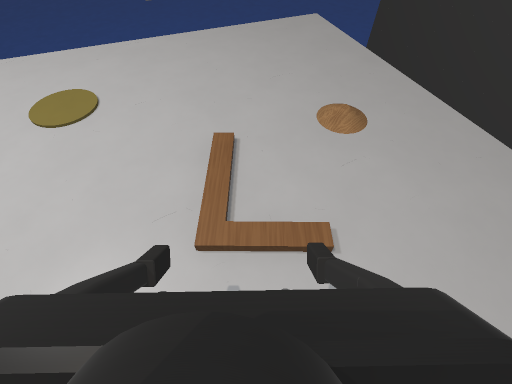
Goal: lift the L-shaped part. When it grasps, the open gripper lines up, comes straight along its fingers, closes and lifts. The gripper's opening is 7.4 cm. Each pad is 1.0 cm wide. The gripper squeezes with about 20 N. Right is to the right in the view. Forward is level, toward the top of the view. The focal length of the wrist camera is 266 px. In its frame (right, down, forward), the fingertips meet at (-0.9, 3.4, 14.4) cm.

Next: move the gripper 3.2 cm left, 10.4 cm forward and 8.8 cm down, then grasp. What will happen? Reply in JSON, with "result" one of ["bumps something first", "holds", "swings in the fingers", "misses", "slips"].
{"result": "holds"}

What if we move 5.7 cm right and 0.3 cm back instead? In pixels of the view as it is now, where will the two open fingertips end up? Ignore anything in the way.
(275, 262) and (413, 259)

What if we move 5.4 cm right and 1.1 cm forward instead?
(270, 238) and (400, 236)
